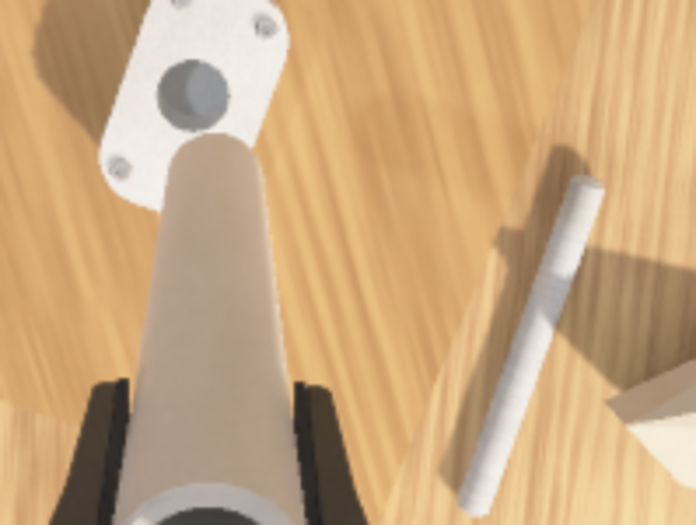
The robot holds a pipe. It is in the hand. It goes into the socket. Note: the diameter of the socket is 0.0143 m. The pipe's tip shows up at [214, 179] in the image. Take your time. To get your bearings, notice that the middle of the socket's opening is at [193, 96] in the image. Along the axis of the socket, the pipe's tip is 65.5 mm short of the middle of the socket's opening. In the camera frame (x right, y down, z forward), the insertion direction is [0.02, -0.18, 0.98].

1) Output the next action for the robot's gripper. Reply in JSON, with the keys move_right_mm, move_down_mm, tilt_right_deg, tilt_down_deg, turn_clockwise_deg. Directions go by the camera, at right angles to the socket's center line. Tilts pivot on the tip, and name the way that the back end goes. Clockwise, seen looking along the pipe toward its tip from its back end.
{"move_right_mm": -4.5, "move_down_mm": 0.3, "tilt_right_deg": 0, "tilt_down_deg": 0, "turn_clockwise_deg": 0}

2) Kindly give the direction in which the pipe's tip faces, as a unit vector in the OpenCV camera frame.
[0.02, -0.18, 0.98]

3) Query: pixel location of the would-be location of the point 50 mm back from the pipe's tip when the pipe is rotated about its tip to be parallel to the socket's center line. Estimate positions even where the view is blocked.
[213, 291]

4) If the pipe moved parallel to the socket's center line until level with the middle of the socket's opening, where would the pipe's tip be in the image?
[216, 94]

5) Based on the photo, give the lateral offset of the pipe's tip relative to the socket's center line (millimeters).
4.5 mm
